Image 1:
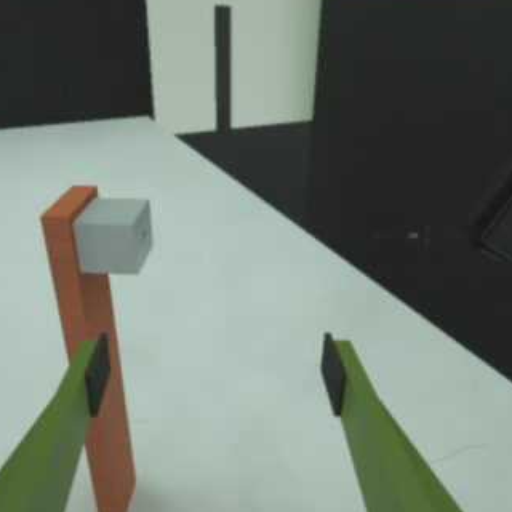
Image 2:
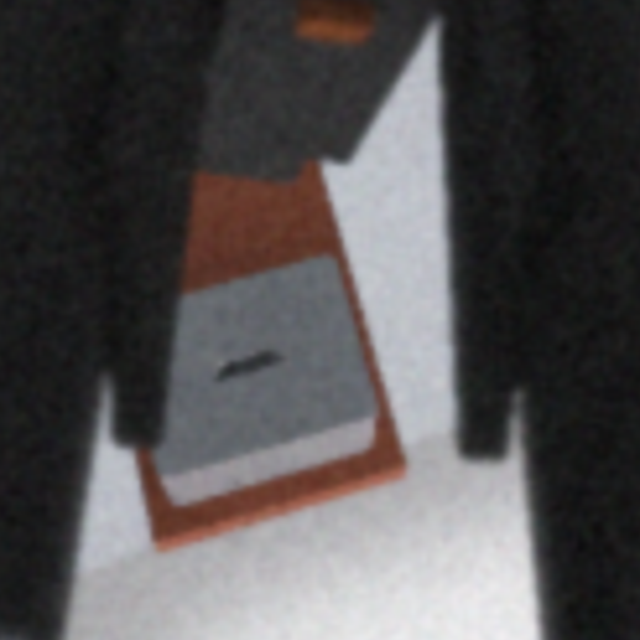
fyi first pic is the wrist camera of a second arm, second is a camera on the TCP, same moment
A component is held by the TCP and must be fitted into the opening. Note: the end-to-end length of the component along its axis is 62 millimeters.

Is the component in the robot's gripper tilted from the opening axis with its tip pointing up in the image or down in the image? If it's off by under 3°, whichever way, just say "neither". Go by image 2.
neither
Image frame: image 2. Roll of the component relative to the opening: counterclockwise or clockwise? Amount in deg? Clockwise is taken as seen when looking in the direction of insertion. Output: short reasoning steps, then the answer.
Across its tip, its midline runs from (195, 165) to (294, 177)
Matched to the opening, that would run from (196, 182) to (292, 160)
So it's rolled about 20° clockwise
Answer: 20° clockwise
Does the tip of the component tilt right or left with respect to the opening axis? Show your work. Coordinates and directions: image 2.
Tip at (244, 171)
20 mm back along its center line: (289, 67)
If it were straight, that would be at (229, 54)
The difference has a component of 60.1 px right
At about 18.87 px/mm, that's 60.1 / 18.87 = 3.2 mm
Its rear end leans asin(3.2 / 20) = 9° that way, so its tip points left
Answer: Left
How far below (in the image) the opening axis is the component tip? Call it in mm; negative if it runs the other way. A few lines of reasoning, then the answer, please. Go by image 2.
Tip at (244, 171), opening at (249, 363)
Gap along the axis ≈ 65.9 mm
Pushed straight in, it lands at (272, 389)
Its miss has a component of 26.4 px down in the image
Scale that way ≈ 11.09 px/mm
Offset = 26.4 / 11.09 = 2.4 mm
Answer: 2.4
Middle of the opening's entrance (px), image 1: (143, 235)
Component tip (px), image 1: (377, 235)
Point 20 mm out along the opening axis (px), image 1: (211, 237)
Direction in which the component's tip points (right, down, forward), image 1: [-0.96, -0.06, 0.26]
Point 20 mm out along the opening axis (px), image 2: (240, 311)
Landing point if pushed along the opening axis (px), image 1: (141, 228)
